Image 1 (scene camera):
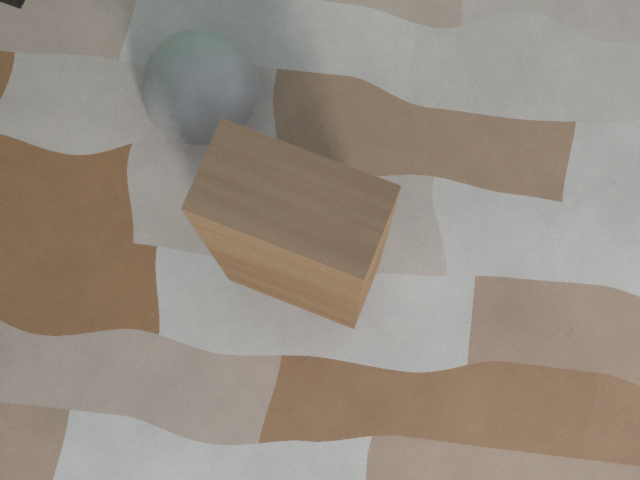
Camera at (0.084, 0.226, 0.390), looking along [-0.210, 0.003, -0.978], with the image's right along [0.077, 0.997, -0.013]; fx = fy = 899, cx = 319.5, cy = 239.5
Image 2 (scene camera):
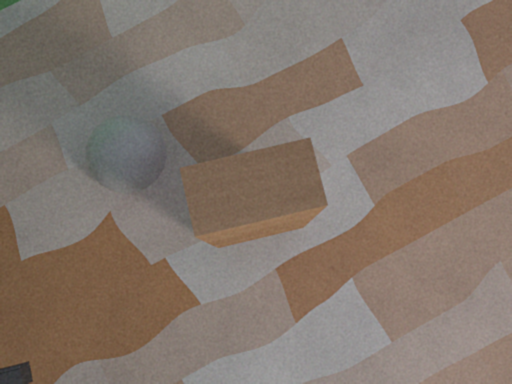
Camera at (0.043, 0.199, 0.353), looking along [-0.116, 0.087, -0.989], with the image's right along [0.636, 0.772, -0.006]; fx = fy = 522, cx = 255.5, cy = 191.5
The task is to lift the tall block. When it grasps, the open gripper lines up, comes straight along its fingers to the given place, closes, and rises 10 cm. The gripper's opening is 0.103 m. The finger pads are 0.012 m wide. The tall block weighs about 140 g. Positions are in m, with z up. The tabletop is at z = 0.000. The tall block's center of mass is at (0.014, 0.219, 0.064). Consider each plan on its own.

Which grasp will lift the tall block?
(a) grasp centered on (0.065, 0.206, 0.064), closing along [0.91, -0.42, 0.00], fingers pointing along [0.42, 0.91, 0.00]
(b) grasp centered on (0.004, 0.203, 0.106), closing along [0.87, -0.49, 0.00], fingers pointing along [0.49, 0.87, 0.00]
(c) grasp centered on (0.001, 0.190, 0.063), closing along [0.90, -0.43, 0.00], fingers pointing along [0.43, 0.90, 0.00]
(b)

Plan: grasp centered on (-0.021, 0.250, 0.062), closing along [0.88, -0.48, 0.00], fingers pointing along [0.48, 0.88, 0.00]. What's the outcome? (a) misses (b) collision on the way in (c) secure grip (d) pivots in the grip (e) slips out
b

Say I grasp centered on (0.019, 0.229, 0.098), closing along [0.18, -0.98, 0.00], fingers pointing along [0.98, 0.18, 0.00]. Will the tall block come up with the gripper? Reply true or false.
true

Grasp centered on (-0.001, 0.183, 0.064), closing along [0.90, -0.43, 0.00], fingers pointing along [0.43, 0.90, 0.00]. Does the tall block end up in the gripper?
No.

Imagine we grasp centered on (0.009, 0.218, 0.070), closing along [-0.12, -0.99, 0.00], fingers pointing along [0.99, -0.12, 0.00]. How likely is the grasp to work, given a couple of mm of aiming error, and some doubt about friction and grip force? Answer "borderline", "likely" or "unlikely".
borderline
